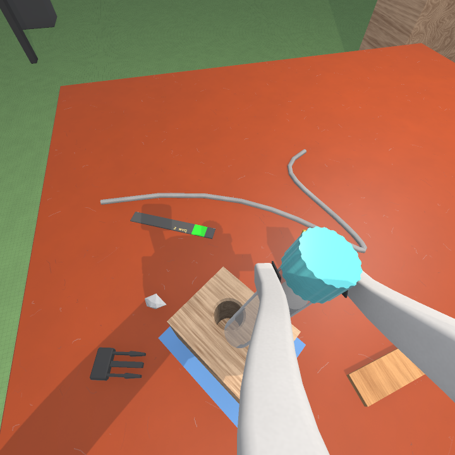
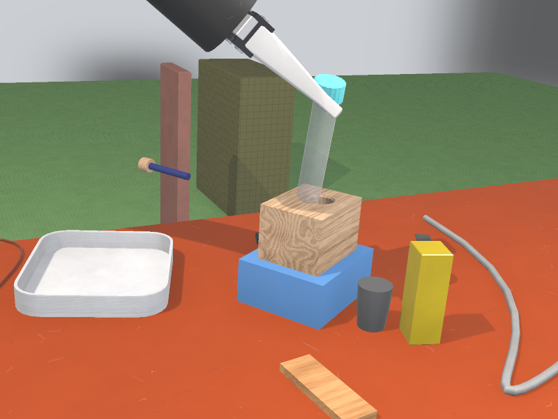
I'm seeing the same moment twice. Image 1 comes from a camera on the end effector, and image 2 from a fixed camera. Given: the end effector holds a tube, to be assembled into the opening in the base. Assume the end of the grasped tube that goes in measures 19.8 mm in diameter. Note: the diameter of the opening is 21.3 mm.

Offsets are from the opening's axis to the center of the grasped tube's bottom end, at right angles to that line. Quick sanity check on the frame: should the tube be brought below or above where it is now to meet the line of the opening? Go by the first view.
Above
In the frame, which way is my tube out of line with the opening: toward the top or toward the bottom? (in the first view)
bottom
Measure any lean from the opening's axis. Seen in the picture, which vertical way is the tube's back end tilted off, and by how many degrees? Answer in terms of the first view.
Up, 2°
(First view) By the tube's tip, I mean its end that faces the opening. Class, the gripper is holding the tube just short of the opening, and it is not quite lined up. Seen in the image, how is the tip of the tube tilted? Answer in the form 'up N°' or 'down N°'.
down 2°
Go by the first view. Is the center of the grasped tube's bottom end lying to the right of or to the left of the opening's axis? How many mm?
right, 6.1 mm
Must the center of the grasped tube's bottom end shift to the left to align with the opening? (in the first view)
yes
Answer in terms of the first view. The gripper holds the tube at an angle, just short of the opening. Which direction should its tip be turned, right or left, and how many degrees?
Right, 16 degrees
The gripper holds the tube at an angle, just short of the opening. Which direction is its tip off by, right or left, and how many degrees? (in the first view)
Left, 16 degrees
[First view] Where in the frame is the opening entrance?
(228, 314)
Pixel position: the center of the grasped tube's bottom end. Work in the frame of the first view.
(238, 332)
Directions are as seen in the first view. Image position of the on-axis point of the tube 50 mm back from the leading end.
(267, 307)
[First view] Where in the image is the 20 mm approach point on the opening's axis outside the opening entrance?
(229, 305)
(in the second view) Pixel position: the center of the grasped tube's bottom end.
(308, 196)
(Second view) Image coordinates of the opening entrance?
(321, 199)
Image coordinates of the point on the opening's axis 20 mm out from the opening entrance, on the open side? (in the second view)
(322, 176)
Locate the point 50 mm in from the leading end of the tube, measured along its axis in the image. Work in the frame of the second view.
(317, 145)
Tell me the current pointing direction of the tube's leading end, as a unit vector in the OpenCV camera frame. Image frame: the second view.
[-0.13, 0.81, 0.57]
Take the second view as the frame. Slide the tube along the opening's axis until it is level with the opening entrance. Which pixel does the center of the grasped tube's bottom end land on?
(307, 201)
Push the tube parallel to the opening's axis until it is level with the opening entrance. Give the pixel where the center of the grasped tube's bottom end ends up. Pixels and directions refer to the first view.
(237, 334)
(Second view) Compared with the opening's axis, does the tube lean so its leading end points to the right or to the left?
left
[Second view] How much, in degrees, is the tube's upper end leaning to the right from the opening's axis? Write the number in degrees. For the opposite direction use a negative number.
5
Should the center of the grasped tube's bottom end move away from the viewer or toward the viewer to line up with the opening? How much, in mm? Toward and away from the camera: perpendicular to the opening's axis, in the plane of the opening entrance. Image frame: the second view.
away, 9.3 mm
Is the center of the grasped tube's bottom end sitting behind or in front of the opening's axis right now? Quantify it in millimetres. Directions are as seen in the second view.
in front, 9.3 mm
